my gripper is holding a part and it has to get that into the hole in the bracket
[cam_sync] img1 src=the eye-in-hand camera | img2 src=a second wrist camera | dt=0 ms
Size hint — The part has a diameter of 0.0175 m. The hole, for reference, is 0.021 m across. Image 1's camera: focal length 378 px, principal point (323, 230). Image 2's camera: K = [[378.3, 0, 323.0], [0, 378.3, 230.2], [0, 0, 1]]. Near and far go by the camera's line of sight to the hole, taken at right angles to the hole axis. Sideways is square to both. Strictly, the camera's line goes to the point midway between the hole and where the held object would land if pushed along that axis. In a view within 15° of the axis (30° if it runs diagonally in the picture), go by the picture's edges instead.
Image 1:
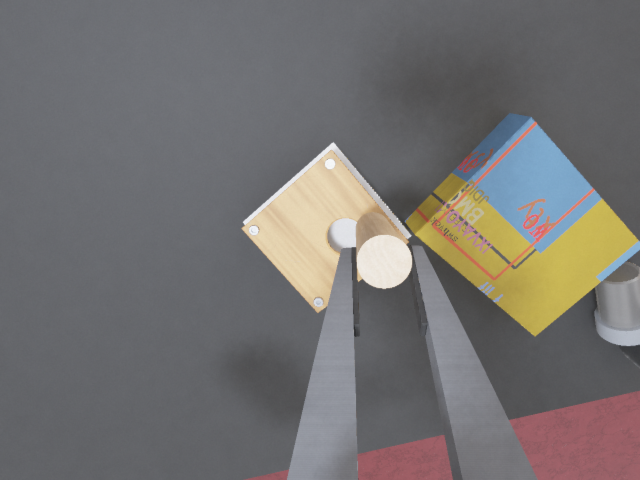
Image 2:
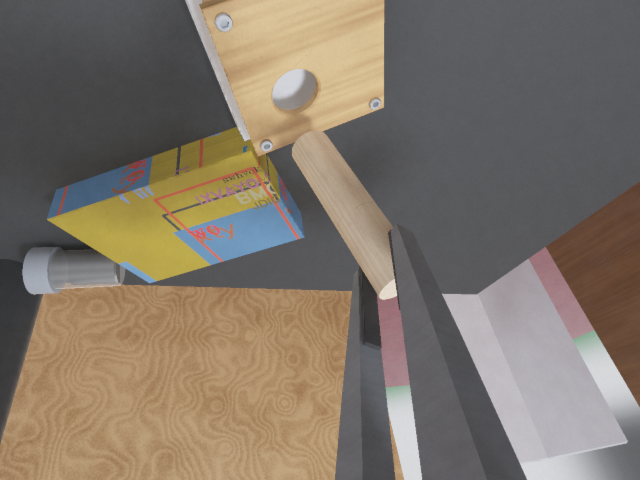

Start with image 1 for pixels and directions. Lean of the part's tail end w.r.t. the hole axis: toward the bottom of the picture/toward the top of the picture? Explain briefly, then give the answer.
Tip at (372, 229)
50 mm back along its center line: (379, 247)
If it were straight, that would be at (379, 256)
The difference has a component of 8.6 px toward the top of the picture
At about 2.53 px/mm, that's 8.6 / 2.53 = 3.4 mm
Its tail end leans asin(3.4 / 50) = 4° that way, so its tip points toward the bottom of the picture
So: up
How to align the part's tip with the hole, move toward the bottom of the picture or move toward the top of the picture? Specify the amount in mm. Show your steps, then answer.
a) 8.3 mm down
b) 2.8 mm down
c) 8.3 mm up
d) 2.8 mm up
Tip at (372, 229), hole at (345, 237)
Gap along the axis ≈ 16.4 mm
Pushed straight in, it lands at (370, 222)
Its miss has a component of 14.6 px toward the top of the picture
Scale that way ≈ 1.75 px/mm
Offset = 14.6 / 1.75 = 8.3 mm
So: a
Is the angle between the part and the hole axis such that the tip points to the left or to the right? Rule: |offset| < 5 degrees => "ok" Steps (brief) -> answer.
Tip at (372, 229)
50 mm back along its center line: (379, 247)
If it were straight, that would be at (379, 256)
The difference has a component of 1.0 px to the left
At about 2.64 px/mm, that's 1.0 / 2.64 = 0.4 mm
Its tail end leans asin(0.4 / 50) = 0° that way
So: ok
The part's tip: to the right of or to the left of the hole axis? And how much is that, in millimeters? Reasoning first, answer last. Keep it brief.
Tip at (372, 229), hole at (345, 237)
Gap along the axis ≈ 16.4 mm
Pushed straight in, it lands at (370, 222)
Its miss has a component of 25.1 px to the right
Scale that way ≈ 1.8 px/mm
Offset = 25.1 / 1.8 = 13.9 mm
So: right, 13.9 mm
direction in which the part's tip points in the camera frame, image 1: [0.08, -0.15, 0.99]
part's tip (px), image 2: (310, 147)
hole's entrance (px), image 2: (296, 93)
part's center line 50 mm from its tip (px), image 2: (367, 232)
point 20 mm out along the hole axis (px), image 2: (313, 120)
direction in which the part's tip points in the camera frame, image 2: [-0.44, -0.74, 0.51]
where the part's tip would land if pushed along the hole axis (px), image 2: (297, 125)
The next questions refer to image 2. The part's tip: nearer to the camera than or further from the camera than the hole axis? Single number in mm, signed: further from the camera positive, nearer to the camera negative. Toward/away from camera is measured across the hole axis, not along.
14.7
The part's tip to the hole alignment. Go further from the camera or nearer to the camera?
nearer
